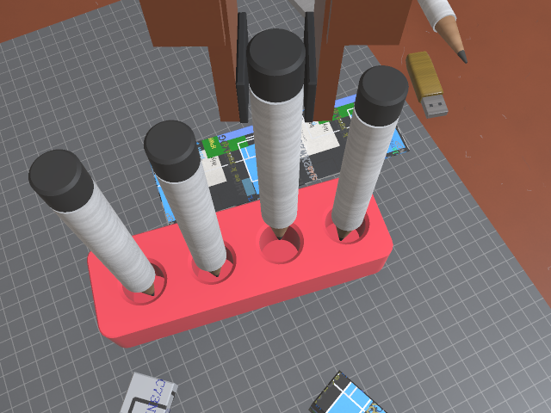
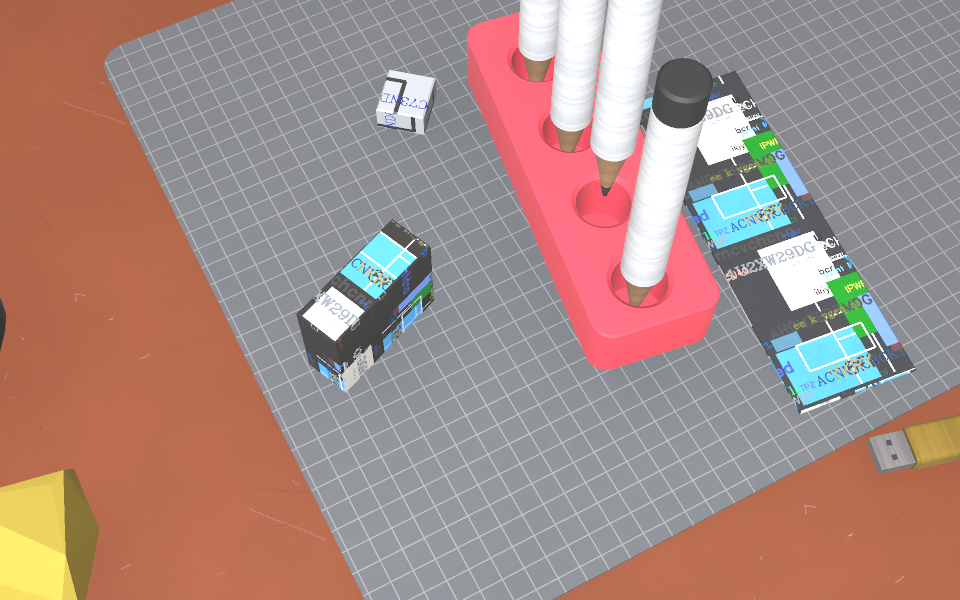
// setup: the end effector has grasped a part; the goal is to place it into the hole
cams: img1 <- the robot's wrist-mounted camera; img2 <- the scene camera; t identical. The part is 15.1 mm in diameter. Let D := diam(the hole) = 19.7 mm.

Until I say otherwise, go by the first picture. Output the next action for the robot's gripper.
It's lined up and straight, so guide it straight in.
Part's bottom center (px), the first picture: (279, 238)
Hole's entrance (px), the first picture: (279, 241)
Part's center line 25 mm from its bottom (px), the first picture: (279, 218)
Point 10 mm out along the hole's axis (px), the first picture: (279, 233)
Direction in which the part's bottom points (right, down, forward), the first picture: [0.02, 0.41, 0.91]
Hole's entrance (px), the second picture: (604, 200)
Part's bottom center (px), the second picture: (604, 194)
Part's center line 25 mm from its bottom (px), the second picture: (611, 153)
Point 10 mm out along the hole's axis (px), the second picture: (606, 184)
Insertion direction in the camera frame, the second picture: [0.00, 0.47, 0.88]
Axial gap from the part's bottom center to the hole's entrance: 3.4 mm
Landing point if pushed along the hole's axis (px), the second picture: (603, 200)
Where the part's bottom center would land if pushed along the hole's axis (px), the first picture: (279, 241)
